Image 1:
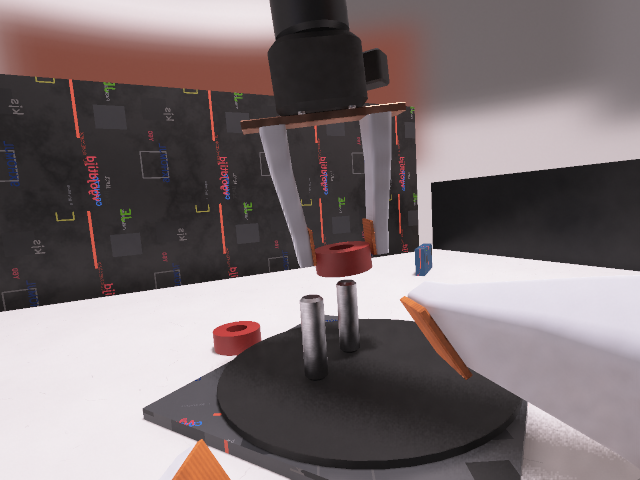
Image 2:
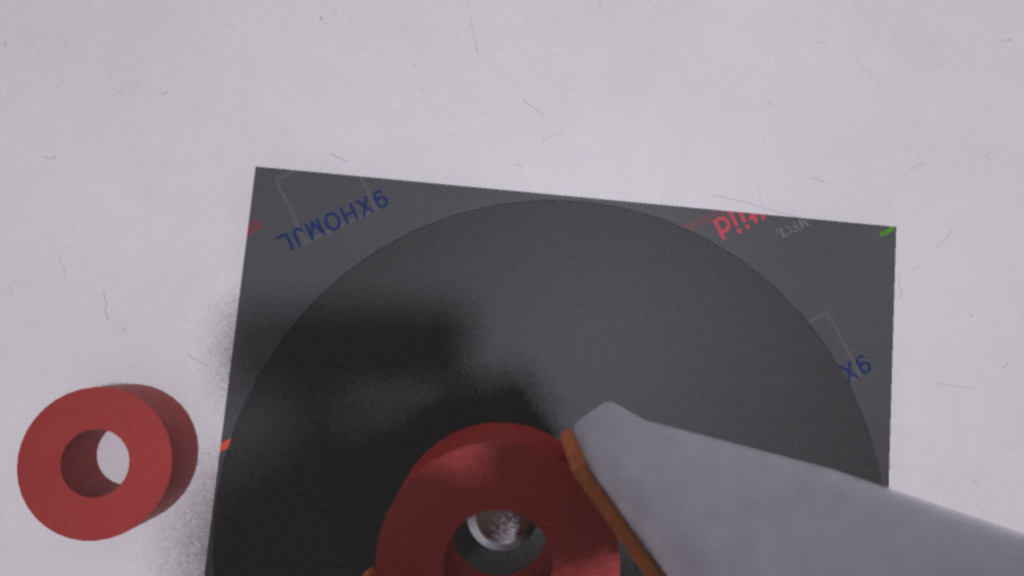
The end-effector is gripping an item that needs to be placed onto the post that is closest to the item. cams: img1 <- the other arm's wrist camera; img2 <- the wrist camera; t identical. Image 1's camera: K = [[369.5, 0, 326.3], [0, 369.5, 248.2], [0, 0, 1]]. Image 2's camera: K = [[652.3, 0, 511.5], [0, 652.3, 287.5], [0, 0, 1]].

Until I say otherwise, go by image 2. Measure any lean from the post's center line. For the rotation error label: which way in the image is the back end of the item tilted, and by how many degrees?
Left, 3°
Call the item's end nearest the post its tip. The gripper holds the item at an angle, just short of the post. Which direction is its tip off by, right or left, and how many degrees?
Right, 3 degrees
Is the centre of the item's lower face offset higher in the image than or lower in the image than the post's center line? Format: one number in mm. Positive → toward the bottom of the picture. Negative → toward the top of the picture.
+0.1
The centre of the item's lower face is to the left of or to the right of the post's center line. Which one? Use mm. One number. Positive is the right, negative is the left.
-0.8
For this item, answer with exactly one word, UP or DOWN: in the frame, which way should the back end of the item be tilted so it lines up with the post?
UP
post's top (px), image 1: [346, 281]
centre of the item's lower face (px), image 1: [344, 269]
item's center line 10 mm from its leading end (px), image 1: [342, 256]
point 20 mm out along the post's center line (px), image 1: [344, 254]
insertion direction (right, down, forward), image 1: [0.06, 0.99, 0.12]
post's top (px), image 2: [502, 516]
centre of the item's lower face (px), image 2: [500, 528]
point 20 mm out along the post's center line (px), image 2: [506, 544]
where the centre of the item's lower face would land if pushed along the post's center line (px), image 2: [499, 516]
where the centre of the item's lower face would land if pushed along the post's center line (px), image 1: [345, 281]
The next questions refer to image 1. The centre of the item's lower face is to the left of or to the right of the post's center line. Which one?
left
